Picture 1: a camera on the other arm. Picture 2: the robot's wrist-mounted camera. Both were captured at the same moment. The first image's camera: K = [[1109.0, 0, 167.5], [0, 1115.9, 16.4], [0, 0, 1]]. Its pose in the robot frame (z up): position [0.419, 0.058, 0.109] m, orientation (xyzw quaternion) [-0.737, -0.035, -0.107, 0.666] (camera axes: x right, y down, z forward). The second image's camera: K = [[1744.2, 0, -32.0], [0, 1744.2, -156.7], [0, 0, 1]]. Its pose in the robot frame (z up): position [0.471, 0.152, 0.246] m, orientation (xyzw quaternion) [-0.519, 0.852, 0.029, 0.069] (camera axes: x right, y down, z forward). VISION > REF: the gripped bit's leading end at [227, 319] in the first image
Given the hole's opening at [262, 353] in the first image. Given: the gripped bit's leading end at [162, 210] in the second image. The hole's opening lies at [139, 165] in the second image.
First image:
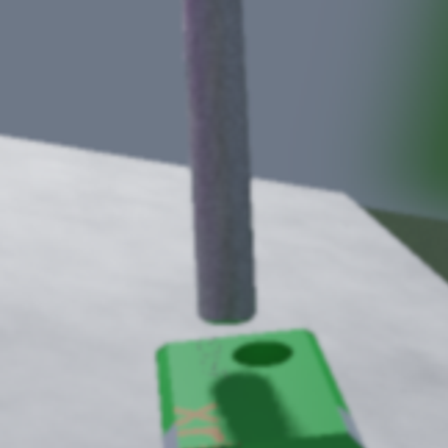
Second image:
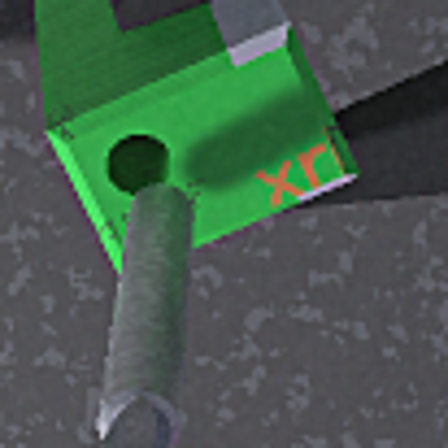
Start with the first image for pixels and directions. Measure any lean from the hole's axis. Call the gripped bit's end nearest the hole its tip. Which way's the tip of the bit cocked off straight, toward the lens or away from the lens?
Toward
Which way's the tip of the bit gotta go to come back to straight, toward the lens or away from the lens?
Away
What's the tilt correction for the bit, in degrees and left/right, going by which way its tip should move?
2° right
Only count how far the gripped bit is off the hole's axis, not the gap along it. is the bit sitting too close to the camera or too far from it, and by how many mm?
too close to the camera, 1 mm
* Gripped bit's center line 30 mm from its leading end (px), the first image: [214, 42]
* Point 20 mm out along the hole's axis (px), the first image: [247, 175]
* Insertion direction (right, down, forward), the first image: [0.09, 0.99, 0.12]
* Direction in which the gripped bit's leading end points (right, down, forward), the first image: [0.05, 1.00, -0.02]
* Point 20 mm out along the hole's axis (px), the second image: [158, 255]
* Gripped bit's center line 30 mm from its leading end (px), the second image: [145, 371]
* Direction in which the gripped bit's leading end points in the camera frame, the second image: [0.15, -0.25, 0.95]
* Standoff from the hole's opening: 4 mm
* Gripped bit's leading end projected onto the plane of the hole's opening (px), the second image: [157, 191]
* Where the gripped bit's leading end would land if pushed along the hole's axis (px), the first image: [231, 359]
